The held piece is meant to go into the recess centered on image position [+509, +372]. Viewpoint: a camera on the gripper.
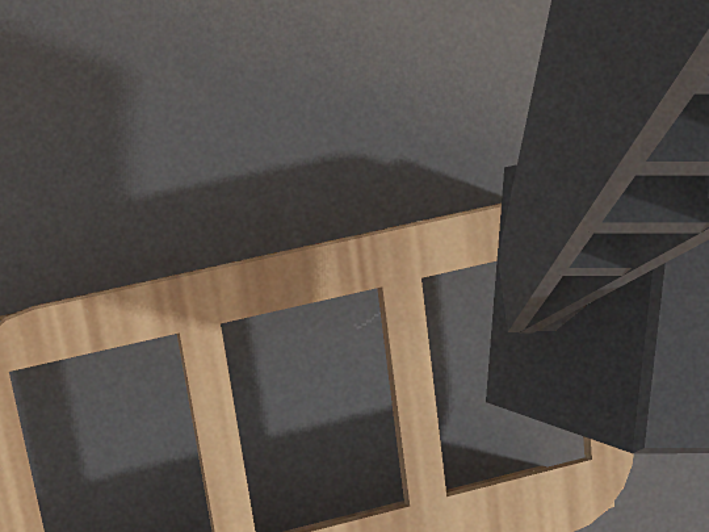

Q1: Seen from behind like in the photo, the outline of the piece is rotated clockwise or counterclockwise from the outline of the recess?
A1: clockwise

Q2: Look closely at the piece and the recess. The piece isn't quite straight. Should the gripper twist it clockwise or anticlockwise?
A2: anticlockwise

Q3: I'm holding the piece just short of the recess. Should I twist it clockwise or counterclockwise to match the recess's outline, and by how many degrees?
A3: Counterclockwise, 11 degrees.

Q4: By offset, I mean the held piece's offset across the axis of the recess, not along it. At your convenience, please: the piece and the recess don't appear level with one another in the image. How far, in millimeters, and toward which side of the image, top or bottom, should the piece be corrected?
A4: Toward the bottom, 12.9 mm

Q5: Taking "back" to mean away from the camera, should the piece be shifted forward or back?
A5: back

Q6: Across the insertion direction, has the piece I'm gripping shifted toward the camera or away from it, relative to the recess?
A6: It has shifted toward the camera.

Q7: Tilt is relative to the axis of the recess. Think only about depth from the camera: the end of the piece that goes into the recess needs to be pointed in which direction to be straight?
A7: Toward the camera

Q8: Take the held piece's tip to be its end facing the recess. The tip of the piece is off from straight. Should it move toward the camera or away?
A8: toward
